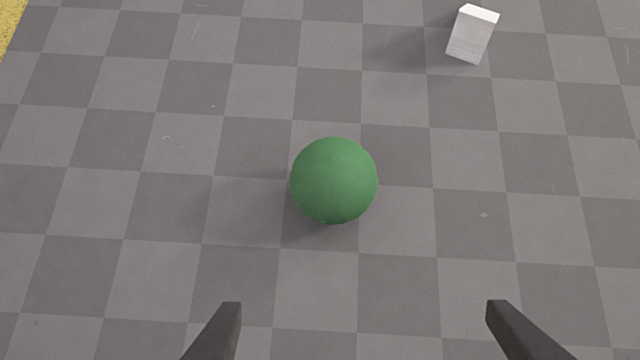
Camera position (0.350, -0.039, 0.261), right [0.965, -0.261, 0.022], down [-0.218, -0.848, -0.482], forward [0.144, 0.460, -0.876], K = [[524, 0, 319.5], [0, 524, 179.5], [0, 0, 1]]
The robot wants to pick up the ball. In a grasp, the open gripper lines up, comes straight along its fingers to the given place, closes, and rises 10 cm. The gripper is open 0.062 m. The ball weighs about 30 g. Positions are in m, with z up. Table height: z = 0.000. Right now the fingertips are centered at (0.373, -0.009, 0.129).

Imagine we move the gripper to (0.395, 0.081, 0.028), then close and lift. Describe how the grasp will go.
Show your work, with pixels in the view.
Open fingertips: (272, 180) and (394, 180)
Their height above the table: 0.028 m
Way in: clear.
The fingers overlap it by 0.016 m from their tips.
Width at the pads: 0.042 m
Once gripped, the pads press on it about 15° from head-on.
Weight: about 30 g
Center of mass: (333, 180)
The pads can hold that.
Answer: It's held firmly, and lifts cleanly.
